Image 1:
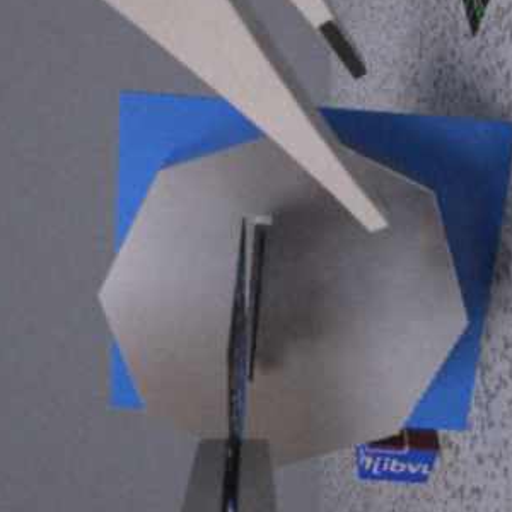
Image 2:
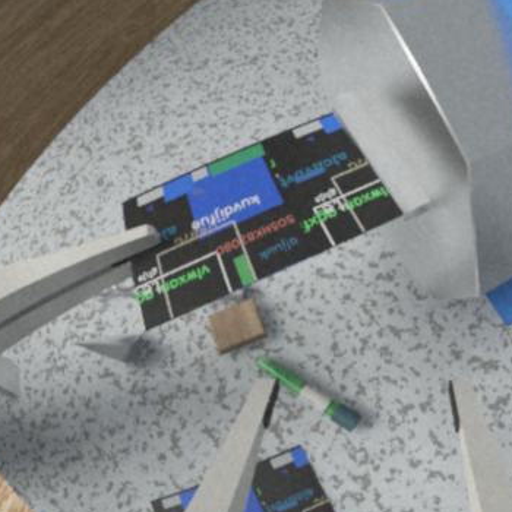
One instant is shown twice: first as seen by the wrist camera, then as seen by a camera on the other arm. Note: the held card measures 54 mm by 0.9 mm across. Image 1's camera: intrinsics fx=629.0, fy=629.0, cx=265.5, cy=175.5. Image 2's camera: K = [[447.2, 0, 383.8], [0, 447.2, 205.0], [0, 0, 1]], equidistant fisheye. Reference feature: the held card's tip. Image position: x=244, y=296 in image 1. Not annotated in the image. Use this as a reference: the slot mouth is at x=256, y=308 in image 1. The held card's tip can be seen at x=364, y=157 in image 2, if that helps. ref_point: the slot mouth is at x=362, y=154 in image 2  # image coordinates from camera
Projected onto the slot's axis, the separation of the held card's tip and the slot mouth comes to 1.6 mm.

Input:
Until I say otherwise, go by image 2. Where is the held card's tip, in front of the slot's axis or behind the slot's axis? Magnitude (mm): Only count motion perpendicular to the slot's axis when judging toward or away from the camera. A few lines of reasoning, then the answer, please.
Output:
Image 2: leading end at x=364, y=157, slot at x=362, y=154
Image 1: leading end at x=244, y=296, slot at x=256, y=308
Let g be the gap along the axis, d the offset away from image 2's camera, and s the offset downward in image 2
s ≈ 1.3 mm
In image 2 it looks 0.0 mm out along the axis: 0.97 g + 0.25 d = 0.0
In image 1 it looks -4.0 mm across the axis (right is positive): 0.77 d + 0.64 s = -4.0
Solving: g = 1.6 mm, d = -6.3 mm
So: In front, 6.3 mm
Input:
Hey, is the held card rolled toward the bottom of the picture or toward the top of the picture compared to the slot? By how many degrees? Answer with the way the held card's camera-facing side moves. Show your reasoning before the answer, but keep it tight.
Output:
Across its leading end, its midline runs from x=334, y=114 to x=401, y=210
Matched to the slot, that would run from x=333, y=110 to x=401, y=214
So it's rolled about 5° toward the top of the picture
So: Up, 5 degrees
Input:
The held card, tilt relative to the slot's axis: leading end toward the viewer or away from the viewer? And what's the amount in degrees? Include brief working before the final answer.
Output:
If it were straight, the held card would be seen about 75° from end-on
It's seen about 75° from end-on
Its rear end leans 75 - 75 = 0°
So: 0 degrees
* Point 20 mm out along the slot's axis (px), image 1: x=255, y=336
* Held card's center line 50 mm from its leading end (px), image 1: x=238, y=378
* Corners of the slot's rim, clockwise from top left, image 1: x=260, y=232, x=265, y=232, x=253, y=380, x=248, y=379
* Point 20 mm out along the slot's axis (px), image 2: x=310, y=176
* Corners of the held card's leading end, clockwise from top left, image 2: x=334, y=113, x=401, y=210, x=401, y=211, x=334, y=115
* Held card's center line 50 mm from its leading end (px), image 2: x=226, y=216
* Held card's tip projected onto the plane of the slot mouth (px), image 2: x=368, y=155
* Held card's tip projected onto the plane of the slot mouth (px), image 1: x=244, y=294
